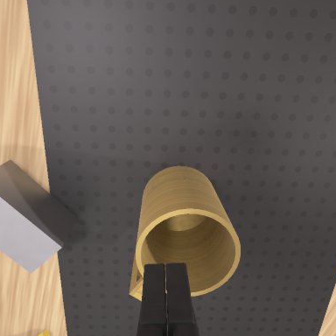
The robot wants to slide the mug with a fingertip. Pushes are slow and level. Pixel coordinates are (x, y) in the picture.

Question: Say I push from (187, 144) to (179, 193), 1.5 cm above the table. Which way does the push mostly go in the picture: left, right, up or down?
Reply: down

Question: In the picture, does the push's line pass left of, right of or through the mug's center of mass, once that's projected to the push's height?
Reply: Through it

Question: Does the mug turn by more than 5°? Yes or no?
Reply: No
